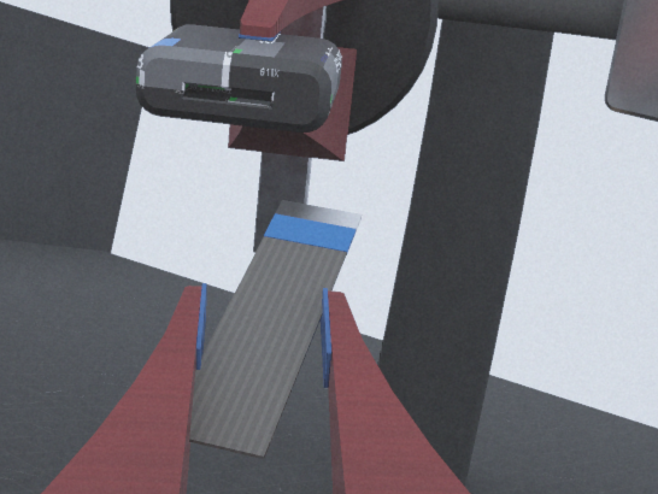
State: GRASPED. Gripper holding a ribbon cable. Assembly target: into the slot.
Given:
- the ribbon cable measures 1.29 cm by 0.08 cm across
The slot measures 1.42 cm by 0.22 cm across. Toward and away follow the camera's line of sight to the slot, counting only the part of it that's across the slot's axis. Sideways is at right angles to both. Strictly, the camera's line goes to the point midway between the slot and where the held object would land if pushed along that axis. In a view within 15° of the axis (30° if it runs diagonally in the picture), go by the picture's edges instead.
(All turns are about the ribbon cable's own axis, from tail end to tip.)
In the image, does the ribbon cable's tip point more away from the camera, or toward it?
away
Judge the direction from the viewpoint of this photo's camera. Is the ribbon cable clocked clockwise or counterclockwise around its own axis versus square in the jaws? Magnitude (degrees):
2° counterclockwise
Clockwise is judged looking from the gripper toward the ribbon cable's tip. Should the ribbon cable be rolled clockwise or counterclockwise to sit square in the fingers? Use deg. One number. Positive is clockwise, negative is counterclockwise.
2
